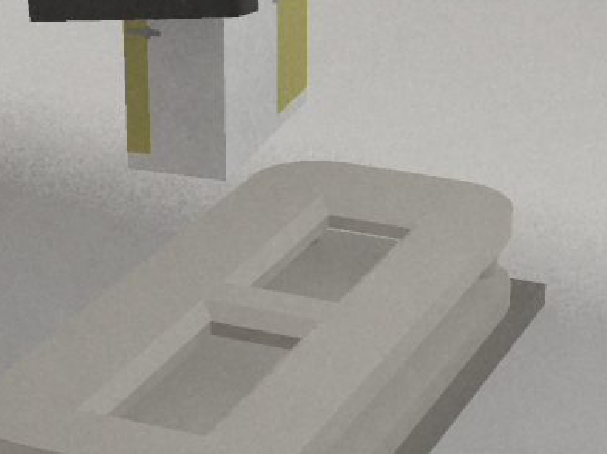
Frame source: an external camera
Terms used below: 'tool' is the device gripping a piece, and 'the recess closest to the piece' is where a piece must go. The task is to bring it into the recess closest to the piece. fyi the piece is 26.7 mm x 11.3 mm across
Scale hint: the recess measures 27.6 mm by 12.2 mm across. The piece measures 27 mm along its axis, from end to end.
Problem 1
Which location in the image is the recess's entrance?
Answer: [205, 363]
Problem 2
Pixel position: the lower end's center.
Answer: [221, 134]
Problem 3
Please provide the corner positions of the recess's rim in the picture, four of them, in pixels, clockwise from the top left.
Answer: [101, 404], [210, 307], [302, 324], [200, 425]
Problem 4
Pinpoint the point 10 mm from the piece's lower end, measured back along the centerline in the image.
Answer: [220, 49]
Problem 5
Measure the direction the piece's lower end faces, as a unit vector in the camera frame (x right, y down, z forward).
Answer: [0.00, 0.93, 0.37]
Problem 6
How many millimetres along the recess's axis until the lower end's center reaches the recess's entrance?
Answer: 26.5 mm
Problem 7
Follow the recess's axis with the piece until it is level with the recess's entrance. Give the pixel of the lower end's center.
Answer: [224, 347]
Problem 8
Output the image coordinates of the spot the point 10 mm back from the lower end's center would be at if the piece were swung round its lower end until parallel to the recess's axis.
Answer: [220, 49]
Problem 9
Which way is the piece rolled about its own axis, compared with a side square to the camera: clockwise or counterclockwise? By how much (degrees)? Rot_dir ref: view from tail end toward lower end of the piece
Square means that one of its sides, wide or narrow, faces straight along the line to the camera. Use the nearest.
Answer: Clockwise, 21 degrees
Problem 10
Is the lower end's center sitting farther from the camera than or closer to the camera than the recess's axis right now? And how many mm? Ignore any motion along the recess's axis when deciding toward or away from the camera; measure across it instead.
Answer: Farther, 4.0 mm
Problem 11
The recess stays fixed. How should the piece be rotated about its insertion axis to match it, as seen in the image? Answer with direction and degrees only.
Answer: clockwise 5 degrees
